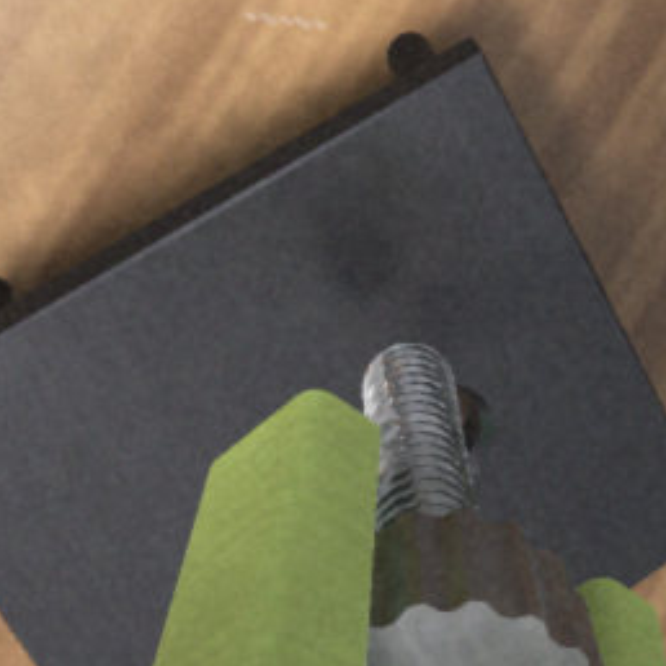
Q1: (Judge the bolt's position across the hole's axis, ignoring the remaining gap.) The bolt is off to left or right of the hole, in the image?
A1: Left
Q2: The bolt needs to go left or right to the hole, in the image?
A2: Right
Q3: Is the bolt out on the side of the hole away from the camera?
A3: No
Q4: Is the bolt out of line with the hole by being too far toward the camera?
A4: Yes
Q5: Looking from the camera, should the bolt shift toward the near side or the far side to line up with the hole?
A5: Far side
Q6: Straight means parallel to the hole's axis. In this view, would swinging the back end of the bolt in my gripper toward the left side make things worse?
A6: Yes
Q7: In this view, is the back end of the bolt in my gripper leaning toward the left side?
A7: Yes
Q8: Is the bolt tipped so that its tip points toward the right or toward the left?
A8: Its tip points toward the right.
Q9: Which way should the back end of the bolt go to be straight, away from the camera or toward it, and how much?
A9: Away from the camera, 7 degrees.
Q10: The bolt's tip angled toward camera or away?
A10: away
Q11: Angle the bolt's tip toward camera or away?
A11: toward
